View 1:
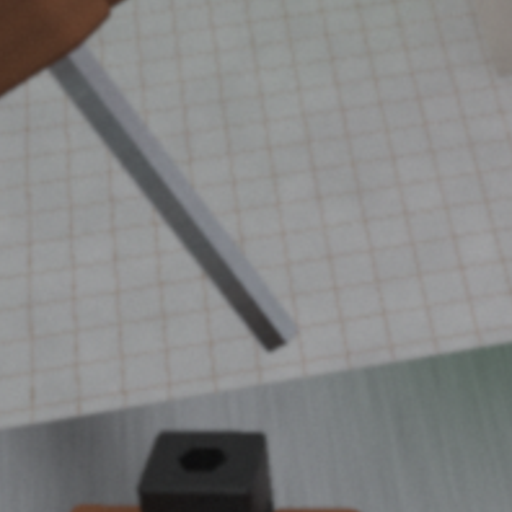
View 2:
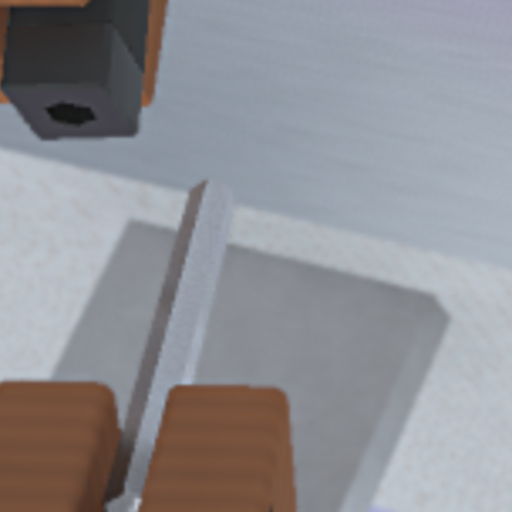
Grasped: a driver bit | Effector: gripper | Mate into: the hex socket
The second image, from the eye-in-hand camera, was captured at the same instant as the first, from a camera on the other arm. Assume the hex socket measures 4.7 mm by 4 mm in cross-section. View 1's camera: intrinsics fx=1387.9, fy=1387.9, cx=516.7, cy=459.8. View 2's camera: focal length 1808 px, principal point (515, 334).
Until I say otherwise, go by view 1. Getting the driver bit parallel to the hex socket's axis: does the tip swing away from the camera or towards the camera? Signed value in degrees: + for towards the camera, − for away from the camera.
-10
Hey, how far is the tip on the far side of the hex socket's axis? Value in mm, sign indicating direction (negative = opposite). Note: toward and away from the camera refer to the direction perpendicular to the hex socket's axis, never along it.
10.1
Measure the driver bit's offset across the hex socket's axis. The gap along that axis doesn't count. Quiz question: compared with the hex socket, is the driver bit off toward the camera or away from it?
Away from it
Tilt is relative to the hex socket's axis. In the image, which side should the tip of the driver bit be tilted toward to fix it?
Left
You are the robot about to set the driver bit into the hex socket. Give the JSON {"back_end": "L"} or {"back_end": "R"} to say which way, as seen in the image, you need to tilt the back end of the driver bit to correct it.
{"back_end": "R"}
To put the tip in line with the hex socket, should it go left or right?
Left
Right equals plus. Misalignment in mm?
8.6 mm
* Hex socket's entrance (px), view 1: (202, 457)
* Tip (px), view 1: (282, 340)
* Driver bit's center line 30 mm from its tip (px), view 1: (79, 75)
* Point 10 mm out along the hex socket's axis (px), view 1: (189, 364)
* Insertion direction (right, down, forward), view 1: [-0.02, 0.82, 0.57]
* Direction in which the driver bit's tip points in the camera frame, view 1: [0.51, 0.73, 0.47]
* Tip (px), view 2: (213, 196)
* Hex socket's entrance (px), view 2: (70, 115)
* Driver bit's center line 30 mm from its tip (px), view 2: (156, 413)
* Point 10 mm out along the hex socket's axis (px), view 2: (60, 217)
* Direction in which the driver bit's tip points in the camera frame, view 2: [0.02, -0.63, 0.78]
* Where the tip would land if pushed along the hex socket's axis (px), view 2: (217, 140)
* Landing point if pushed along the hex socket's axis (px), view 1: (286, 390)
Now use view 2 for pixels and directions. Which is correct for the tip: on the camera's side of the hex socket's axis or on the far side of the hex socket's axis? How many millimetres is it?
Far side, 2.1 mm
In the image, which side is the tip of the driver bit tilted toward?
Right
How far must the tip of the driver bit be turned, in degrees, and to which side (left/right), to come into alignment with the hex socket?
7 degrees, left
